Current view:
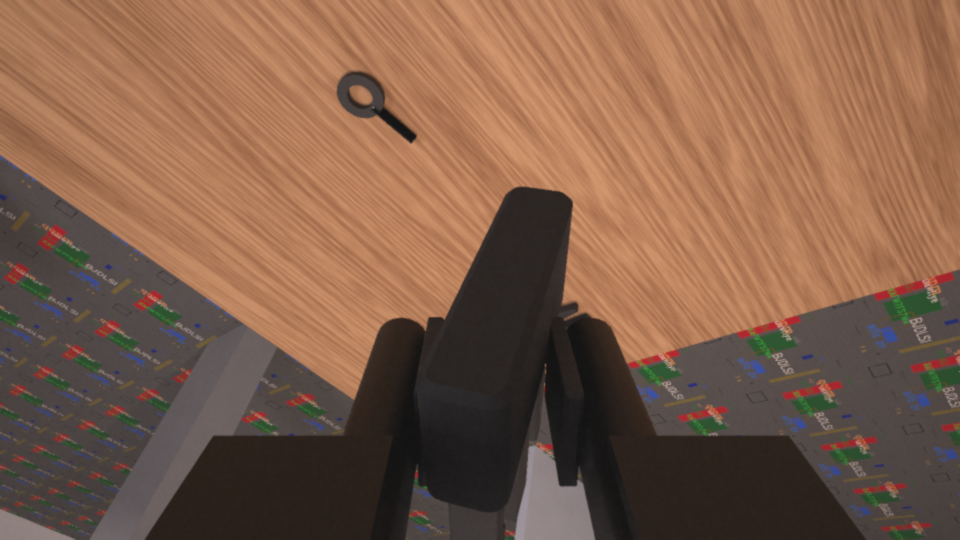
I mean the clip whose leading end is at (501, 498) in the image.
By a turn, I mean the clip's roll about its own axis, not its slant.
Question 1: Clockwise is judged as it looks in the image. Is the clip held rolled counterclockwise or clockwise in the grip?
clockwise
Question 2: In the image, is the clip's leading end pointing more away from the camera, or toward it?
away
